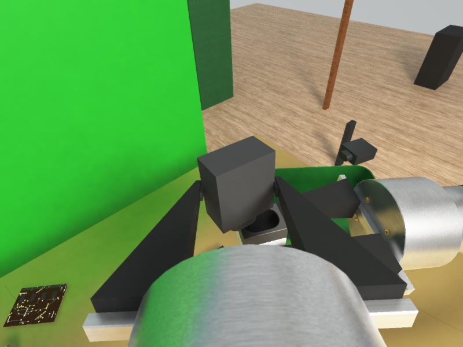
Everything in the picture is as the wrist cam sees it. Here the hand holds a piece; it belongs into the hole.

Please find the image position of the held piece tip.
[240, 220]
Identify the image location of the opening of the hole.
[260, 219]
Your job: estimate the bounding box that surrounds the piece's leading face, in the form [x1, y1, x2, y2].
[226, 211, 255, 231]
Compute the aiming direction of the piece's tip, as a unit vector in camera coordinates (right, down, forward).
[0.07, 0.79, 0.61]
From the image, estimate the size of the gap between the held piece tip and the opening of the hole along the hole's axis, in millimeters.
4.3 mm
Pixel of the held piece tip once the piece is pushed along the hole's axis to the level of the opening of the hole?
[240, 224]
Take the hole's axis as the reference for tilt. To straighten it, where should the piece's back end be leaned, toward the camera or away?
It should be leaned toward the camera.
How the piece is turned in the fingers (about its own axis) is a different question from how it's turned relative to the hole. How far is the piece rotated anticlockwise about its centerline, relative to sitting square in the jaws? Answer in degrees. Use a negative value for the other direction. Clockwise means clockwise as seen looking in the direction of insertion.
30.8
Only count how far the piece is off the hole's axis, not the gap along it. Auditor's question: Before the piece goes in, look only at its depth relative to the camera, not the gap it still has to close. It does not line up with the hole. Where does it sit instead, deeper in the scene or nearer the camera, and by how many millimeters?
Nearer the camera, 4.6 mm
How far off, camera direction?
4.6 mm too close to the camera.
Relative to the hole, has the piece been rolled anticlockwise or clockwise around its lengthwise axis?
anticlockwise
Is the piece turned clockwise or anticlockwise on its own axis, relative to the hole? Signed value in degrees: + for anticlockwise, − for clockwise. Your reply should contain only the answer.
18.1
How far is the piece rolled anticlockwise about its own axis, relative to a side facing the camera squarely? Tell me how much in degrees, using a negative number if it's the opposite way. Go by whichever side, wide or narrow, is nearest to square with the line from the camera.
30.9
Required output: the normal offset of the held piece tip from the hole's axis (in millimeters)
16.1 mm
